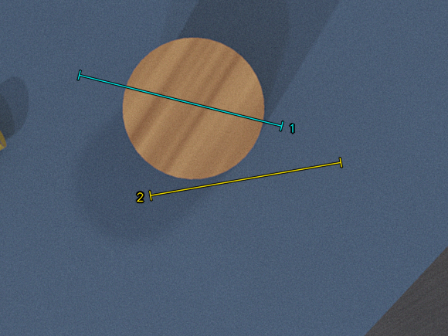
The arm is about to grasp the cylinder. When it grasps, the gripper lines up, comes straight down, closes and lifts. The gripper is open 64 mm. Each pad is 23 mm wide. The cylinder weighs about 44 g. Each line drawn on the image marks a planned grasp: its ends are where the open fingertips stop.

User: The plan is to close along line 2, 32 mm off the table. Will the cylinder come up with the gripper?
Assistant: No
